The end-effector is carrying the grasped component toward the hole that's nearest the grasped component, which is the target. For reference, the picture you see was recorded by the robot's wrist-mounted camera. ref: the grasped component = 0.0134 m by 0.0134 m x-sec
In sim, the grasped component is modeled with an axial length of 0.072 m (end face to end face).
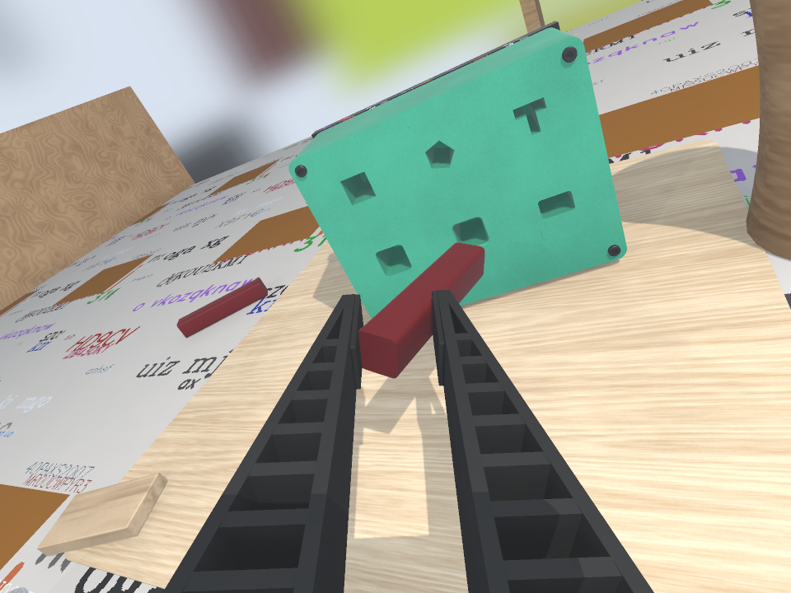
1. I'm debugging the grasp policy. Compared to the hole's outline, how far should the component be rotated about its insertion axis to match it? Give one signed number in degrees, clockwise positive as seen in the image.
-21°

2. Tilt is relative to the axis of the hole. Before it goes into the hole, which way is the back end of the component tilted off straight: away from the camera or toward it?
The back end is tilted 6° toward the camera.

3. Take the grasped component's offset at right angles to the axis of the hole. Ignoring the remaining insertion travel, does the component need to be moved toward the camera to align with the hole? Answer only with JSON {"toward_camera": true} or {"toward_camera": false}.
{"toward_camera": false}

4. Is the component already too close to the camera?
Yes

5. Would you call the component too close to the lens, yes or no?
Yes

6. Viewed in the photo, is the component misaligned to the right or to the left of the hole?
Left

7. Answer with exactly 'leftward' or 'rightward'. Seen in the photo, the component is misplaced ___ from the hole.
leftward

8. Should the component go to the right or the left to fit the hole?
It should go to the right.

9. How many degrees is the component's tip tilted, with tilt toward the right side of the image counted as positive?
22°
